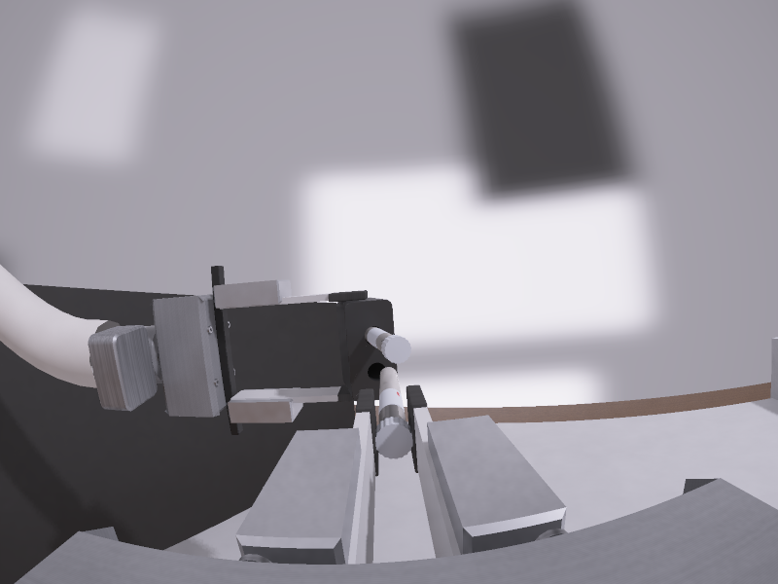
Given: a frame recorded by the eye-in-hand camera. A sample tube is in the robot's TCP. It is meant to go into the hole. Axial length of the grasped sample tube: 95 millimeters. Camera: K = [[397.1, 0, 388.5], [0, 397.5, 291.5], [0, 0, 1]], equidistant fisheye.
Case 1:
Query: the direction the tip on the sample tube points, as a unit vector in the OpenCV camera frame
[-0.02, -0.01, 1.00]
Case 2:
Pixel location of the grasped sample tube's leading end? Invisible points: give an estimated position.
x=388, y=375
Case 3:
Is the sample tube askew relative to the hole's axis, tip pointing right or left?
right
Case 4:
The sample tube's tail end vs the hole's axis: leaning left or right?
left
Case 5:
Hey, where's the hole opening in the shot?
x=377, y=371
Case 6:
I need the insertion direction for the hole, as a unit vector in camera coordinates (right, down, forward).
[-0.23, -0.01, 0.97]
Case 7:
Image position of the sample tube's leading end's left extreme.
x=380, y=375
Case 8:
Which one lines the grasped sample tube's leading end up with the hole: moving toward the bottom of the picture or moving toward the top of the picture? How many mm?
down, 0.4 mm
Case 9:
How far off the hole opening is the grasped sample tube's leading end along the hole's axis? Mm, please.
11.4 mm
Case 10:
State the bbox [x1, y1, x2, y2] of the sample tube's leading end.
[380, 367, 396, 382]
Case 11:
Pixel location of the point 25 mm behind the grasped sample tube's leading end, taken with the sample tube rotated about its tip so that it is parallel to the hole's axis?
x=400, y=386
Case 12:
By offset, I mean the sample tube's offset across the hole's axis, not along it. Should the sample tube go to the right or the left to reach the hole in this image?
The left
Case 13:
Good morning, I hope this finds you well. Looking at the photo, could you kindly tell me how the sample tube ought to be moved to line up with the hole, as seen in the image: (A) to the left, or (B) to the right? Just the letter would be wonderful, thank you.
A
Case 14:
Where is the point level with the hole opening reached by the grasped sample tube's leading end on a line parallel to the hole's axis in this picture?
x=383, y=370
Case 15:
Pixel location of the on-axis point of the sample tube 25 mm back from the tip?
x=389, y=386
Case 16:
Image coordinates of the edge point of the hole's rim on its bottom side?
x=377, y=381
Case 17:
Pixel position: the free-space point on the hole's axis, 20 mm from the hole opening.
x=384, y=379
